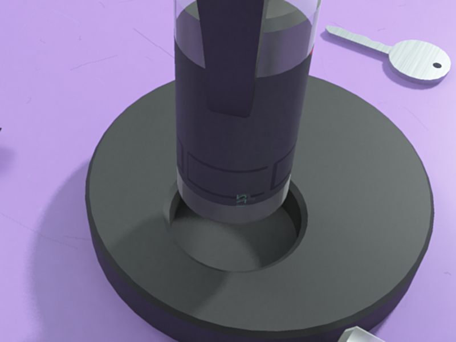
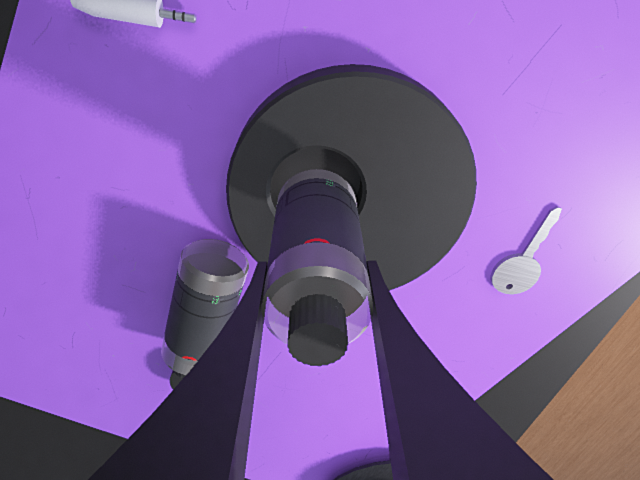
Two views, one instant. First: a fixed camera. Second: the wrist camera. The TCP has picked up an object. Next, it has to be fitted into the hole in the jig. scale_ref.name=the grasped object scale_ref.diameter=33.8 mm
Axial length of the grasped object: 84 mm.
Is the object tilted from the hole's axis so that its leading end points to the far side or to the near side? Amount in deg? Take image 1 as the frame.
0 deg
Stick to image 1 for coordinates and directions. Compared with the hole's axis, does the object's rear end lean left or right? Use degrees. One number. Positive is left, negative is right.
0
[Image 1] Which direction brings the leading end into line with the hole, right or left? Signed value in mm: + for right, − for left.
+2
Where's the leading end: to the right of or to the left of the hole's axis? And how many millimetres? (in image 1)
2 mm left
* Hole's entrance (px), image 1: (235, 211)
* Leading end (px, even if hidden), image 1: (232, 184)
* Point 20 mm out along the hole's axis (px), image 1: (239, 170)
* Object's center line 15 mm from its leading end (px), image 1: (235, 150)
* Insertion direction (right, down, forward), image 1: [-0.04, 0.65, 0.76]
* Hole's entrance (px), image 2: (316, 193)
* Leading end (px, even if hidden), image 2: (316, 203)
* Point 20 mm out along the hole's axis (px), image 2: (316, 214)
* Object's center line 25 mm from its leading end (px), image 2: (316, 233)
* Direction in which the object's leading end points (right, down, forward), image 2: [-0.02, -0.54, 0.84]
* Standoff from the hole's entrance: 13 mm
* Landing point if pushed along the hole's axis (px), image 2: (316, 190)
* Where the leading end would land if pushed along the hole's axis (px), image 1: (230, 209)
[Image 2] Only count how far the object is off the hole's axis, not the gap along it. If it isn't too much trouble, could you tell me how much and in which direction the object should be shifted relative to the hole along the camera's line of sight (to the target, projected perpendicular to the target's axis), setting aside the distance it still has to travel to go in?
2 mm away from the camera
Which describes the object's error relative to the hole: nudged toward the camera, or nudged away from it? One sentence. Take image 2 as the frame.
It's nudged toward the camera.
